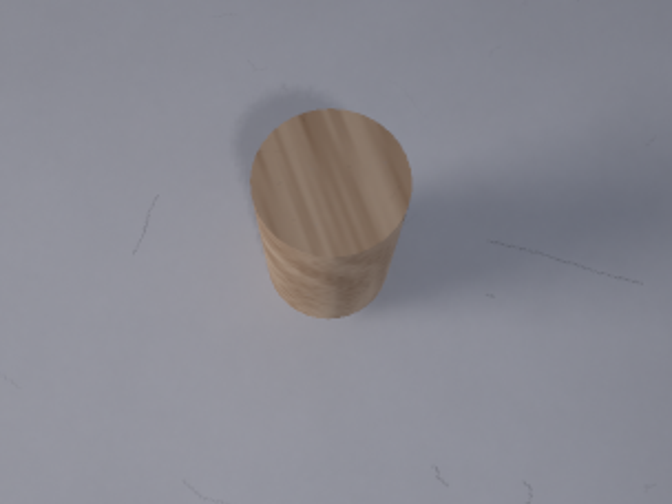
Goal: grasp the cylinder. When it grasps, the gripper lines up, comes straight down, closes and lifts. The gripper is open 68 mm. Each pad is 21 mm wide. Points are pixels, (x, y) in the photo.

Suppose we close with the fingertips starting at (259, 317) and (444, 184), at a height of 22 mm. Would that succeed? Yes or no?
Yes
